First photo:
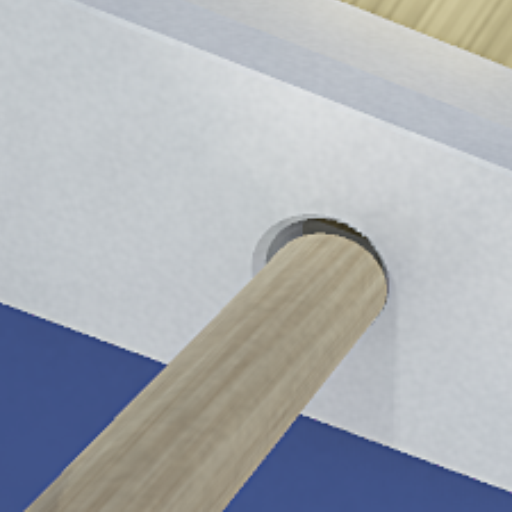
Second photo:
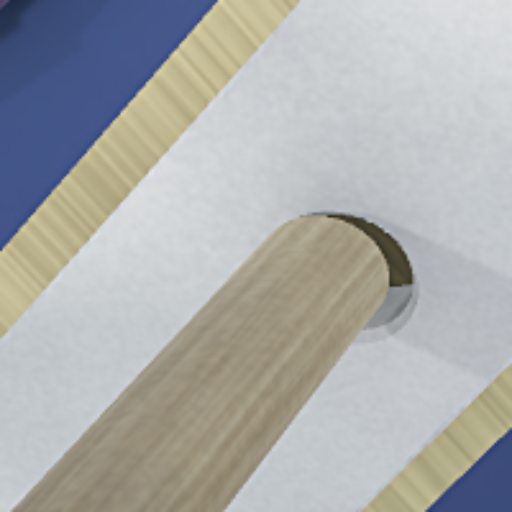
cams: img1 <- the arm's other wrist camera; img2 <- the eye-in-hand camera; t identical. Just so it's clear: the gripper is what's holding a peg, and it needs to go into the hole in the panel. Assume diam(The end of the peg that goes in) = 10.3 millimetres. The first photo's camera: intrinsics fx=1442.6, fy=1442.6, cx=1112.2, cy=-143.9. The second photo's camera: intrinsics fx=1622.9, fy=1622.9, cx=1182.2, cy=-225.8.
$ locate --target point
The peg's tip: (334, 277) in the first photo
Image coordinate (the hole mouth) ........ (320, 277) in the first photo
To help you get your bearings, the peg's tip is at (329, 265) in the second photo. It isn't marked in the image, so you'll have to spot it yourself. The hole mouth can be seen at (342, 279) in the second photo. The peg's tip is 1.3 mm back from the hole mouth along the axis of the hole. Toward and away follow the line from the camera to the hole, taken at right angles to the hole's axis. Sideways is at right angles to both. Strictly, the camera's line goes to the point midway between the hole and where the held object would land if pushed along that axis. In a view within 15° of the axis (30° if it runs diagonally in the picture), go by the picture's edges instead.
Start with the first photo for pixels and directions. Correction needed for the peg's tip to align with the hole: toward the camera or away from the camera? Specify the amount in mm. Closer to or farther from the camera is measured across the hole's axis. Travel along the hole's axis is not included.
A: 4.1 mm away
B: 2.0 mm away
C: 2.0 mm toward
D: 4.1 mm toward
B
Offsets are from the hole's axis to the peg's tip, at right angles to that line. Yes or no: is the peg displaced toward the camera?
Yes
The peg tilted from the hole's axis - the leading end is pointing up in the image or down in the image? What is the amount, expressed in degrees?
3 degrees up
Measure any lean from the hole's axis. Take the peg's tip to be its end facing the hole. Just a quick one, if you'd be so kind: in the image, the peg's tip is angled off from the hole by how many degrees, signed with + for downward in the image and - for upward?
-3°
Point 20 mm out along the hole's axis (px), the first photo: (179, 410)
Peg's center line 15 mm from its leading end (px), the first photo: (242, 382)
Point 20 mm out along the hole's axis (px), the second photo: (191, 448)
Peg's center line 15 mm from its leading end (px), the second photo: (229, 384)
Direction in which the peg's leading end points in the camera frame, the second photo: [-0.02, -0.28, 0.96]
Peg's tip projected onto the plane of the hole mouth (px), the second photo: (338, 255)
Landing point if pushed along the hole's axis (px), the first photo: (341, 270)
